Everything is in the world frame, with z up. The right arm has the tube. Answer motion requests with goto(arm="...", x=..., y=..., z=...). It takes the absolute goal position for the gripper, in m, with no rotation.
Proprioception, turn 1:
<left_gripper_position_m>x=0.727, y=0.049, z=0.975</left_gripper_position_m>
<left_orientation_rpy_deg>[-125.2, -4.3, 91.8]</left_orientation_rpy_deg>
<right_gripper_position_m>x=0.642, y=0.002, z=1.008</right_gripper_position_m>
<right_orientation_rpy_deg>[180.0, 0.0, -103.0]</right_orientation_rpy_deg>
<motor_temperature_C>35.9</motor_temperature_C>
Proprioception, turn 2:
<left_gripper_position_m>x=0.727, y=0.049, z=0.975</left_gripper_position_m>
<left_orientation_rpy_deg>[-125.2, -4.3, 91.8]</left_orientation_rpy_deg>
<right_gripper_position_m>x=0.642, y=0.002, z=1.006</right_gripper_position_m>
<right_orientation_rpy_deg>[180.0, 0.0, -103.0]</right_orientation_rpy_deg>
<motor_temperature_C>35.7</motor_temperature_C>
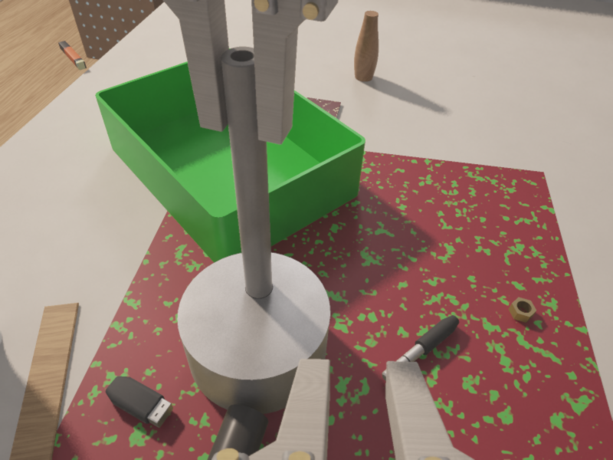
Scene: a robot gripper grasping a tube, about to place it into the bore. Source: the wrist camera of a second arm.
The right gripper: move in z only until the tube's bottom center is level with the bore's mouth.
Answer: goto(arm="right", x=0.642, y=0.002, z=1.006)
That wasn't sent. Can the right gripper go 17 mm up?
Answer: goto(arm="right", x=0.642, y=0.002, z=1.023)
